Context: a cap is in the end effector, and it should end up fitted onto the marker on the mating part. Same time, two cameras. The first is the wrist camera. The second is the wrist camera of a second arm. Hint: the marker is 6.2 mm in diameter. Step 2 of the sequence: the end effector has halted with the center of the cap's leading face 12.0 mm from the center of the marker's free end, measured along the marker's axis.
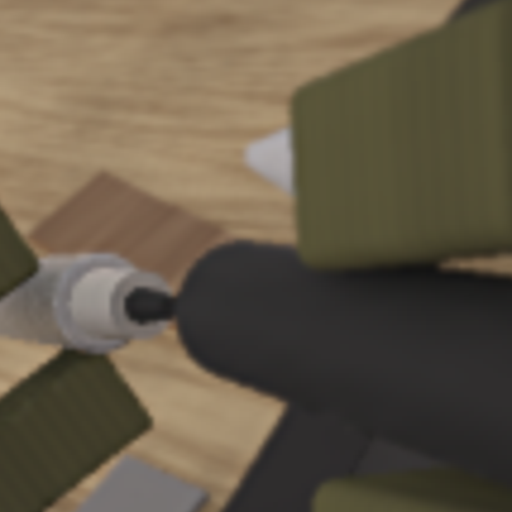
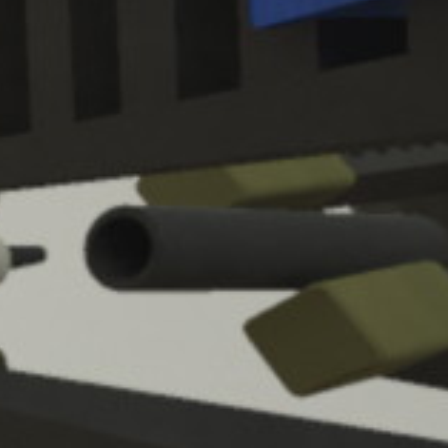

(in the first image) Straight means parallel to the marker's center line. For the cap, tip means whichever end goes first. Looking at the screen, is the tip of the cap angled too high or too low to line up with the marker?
Too high
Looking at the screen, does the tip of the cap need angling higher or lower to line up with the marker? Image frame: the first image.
Lower
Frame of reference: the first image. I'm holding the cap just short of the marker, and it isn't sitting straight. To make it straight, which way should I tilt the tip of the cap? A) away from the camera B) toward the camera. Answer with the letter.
A
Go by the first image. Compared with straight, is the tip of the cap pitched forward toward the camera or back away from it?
The tip is pitched forward toward the camera.
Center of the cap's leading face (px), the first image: (238, 310)
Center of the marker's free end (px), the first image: (171, 306)
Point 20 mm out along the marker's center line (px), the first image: (283, 312)
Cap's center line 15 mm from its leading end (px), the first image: (349, 337)
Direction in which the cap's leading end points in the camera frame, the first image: [-0.30, -0.16, 0.94]
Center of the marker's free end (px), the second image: (39, 254)
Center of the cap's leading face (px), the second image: (120, 248)
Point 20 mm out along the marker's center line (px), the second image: (174, 240)
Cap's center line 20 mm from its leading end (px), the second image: (248, 250)
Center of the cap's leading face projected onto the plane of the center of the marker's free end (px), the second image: (37, 257)
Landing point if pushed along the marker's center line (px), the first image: (176, 307)
